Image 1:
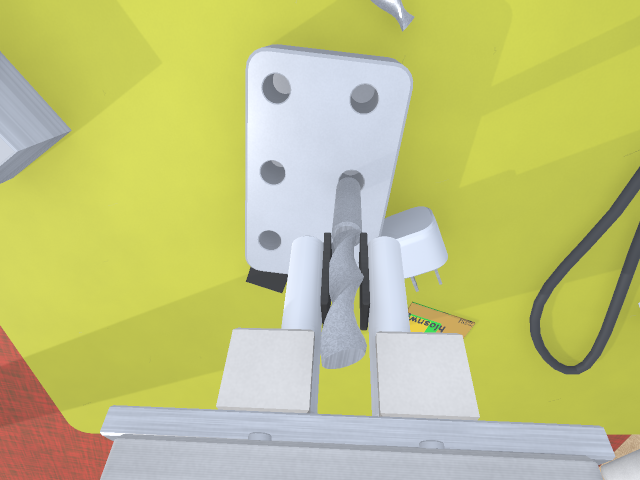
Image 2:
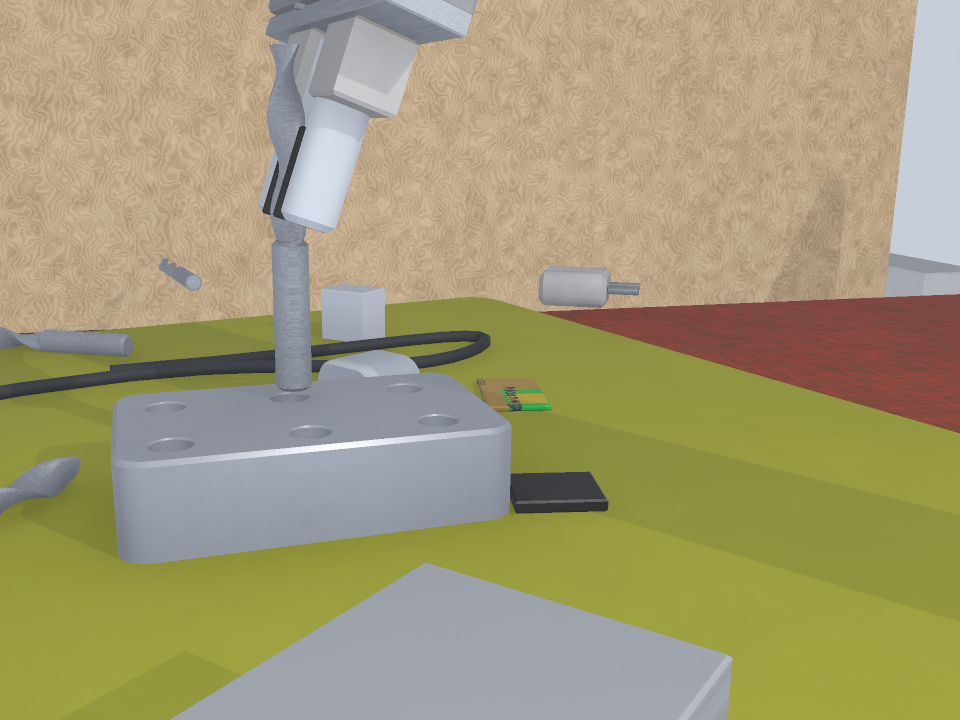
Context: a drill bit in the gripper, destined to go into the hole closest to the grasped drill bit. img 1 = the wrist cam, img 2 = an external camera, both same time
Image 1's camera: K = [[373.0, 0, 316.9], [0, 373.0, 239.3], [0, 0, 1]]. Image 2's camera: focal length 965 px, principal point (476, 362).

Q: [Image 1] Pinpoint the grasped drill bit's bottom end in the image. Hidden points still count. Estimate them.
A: (348, 187)
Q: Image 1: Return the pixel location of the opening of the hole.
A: (351, 182)
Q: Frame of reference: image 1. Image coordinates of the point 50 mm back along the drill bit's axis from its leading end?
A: (346, 247)
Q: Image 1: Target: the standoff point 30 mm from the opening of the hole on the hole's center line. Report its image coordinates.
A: (352, 212)
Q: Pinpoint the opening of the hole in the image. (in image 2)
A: (289, 397)
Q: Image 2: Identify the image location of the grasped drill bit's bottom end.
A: (294, 387)
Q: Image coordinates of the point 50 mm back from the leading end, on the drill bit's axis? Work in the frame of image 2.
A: (289, 214)
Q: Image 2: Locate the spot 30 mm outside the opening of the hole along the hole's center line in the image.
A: (285, 296)
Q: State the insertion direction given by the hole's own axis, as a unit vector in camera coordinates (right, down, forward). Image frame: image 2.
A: [-0.01, 0.97, 0.24]
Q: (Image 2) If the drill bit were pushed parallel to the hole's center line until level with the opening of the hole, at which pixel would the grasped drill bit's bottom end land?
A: (294, 398)
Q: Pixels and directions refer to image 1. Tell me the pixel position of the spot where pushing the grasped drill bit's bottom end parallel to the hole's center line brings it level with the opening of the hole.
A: (348, 184)
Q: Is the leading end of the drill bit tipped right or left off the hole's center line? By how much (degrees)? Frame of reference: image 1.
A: right, 1°
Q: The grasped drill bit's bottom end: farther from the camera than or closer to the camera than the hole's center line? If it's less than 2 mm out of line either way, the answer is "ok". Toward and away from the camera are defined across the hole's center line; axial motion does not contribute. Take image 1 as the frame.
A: ok
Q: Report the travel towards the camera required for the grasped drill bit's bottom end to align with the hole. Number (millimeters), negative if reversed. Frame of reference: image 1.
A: 1
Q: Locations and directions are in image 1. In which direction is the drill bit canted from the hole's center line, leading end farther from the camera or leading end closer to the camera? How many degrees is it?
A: 0°
